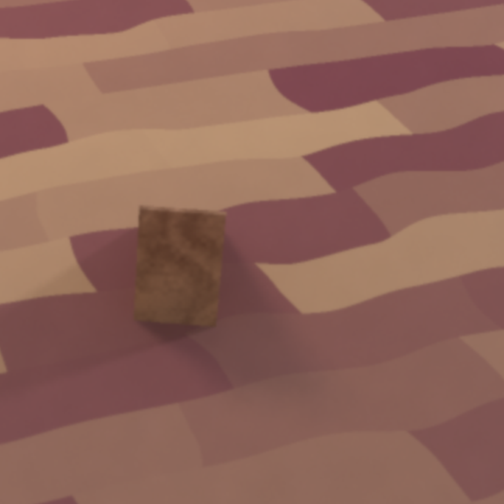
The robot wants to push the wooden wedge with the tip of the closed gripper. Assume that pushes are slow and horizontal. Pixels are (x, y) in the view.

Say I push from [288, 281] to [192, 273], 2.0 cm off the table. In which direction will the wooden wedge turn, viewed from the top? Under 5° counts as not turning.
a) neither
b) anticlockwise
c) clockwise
c
